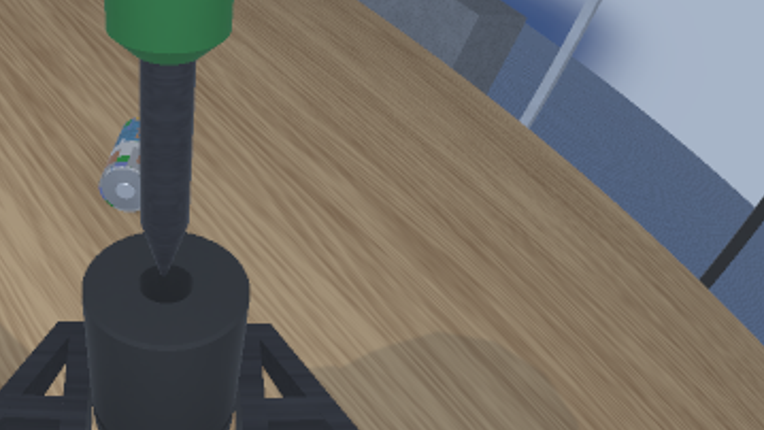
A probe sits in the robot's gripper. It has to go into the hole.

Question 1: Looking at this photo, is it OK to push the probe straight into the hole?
Yes. It's lined up and straight, so slide it straight in.
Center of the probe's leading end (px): (163, 273)
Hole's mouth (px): (166, 283)
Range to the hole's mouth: 7.5 cm
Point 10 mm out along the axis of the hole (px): (167, 209)
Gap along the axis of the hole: 1.3 mm
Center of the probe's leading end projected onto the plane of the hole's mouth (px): (163, 282)
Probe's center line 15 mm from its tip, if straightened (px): (165, 154)
